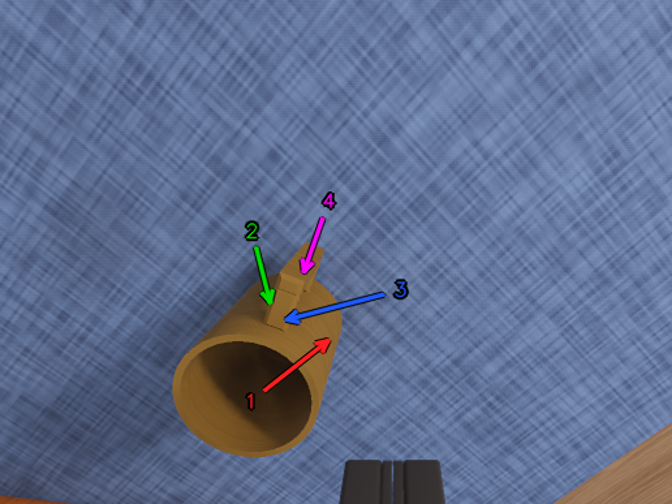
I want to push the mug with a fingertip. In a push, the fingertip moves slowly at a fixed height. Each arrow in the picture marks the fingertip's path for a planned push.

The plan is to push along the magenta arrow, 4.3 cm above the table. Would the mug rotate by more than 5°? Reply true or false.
false

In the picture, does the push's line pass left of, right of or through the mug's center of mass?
Through it

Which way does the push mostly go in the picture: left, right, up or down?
down

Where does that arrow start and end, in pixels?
From (322, 218) to (303, 271)
